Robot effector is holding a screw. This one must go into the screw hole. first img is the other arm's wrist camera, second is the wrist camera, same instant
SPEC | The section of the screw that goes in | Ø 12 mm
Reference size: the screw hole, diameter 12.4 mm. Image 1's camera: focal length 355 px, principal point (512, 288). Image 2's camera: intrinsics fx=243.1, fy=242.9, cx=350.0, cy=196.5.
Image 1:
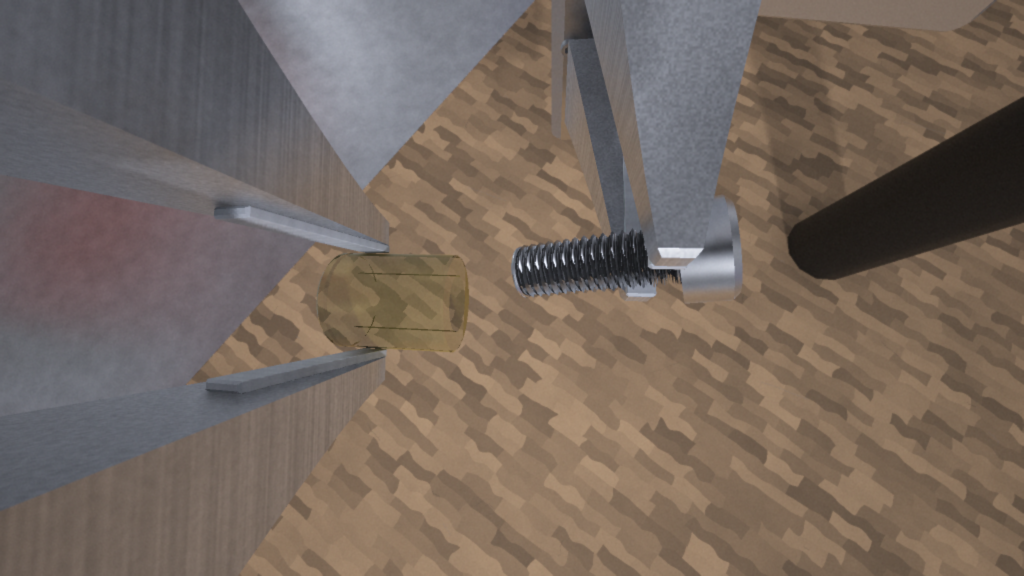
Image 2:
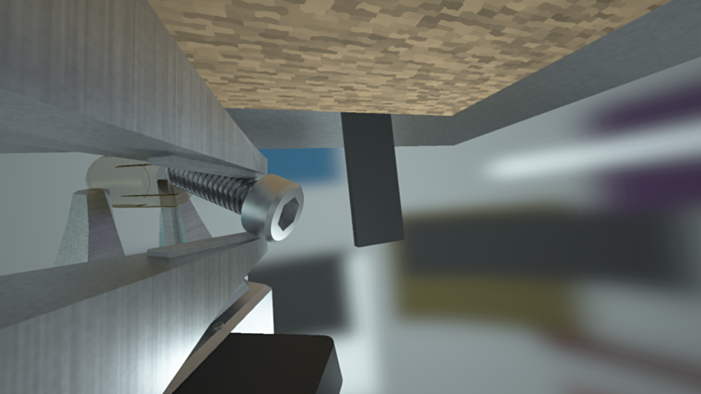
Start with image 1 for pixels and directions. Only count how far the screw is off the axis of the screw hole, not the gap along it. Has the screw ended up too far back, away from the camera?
Yes
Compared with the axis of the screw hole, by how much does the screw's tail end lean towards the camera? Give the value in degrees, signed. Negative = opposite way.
20
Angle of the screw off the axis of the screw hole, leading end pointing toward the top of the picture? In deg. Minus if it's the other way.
-7
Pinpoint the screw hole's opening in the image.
(457, 303)
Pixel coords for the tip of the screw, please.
(522, 272)
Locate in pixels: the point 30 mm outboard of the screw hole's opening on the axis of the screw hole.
(596, 308)
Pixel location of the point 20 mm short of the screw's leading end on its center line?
(611, 261)
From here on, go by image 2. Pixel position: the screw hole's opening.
(172, 179)
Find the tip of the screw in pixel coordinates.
(183, 169)
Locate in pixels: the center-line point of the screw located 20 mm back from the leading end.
(231, 190)
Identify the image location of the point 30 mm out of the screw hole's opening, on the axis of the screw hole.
(242, 176)
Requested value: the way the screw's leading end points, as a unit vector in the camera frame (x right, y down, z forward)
[-0.91, -0.34, 0.24]
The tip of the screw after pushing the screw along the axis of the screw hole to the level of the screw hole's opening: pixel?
(150, 171)
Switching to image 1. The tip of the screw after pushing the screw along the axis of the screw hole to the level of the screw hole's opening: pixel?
(463, 270)
